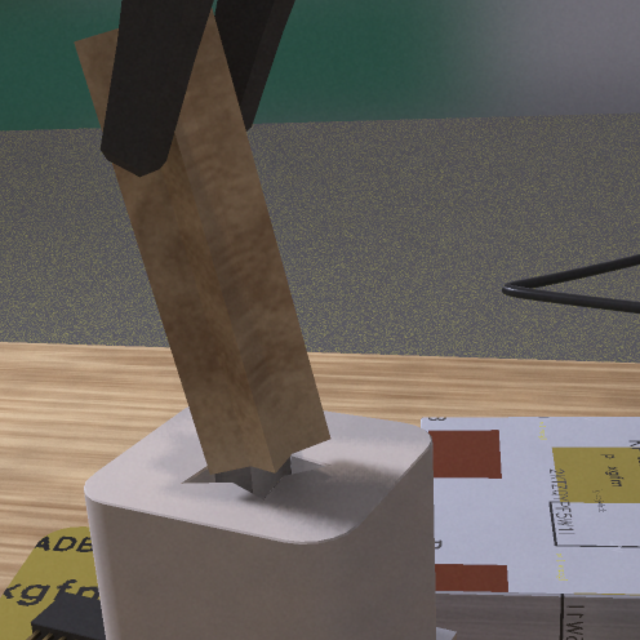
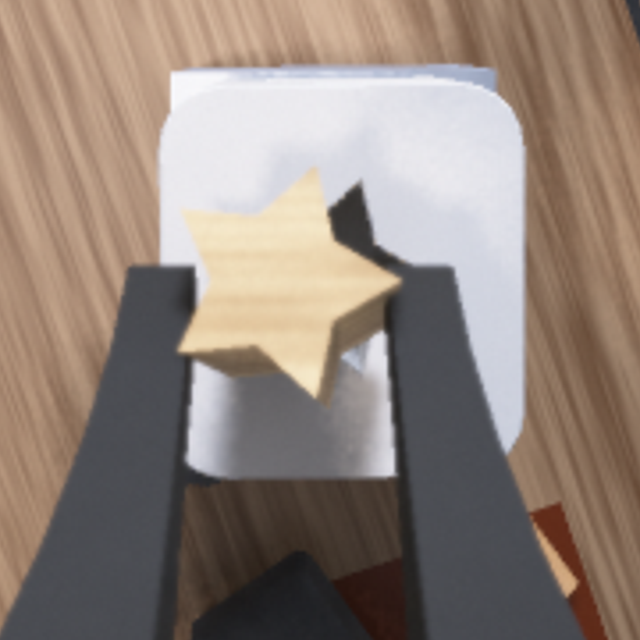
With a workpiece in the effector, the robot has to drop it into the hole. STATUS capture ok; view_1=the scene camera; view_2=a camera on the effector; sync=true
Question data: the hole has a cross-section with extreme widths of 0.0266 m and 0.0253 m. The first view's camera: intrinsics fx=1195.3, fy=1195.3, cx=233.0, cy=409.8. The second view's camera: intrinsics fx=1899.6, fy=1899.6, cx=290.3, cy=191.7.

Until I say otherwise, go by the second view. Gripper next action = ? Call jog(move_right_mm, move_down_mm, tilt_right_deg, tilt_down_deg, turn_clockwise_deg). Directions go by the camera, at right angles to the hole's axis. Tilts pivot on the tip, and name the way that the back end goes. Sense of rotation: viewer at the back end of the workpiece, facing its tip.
jog(3.8, -5.8, 2, 12, -1)
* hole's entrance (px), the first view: (253, 463)
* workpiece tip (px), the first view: (268, 450)
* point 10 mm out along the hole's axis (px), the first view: (249, 414)
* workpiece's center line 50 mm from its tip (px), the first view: (188, 180)
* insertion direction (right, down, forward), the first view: [0.08, 0.91, 0.40]
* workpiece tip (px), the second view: (302, 326)
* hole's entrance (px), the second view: (329, 279)
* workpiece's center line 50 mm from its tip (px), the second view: (288, 300)
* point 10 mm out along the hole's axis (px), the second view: (331, 288)
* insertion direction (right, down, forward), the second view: [0.00, -0.08, 1.00]
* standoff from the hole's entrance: 5.5 mm
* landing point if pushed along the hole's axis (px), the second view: (302, 321)
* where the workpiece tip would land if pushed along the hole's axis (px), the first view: (270, 477)

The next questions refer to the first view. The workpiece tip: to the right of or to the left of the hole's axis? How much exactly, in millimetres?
right, 2.9 mm

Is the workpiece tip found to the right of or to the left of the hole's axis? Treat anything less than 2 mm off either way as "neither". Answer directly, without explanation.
right

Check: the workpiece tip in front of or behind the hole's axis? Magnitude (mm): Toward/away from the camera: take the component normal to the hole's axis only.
in front, 6.3 mm

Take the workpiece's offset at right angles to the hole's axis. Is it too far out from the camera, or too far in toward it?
Too far in toward the camera, 6.3 mm.
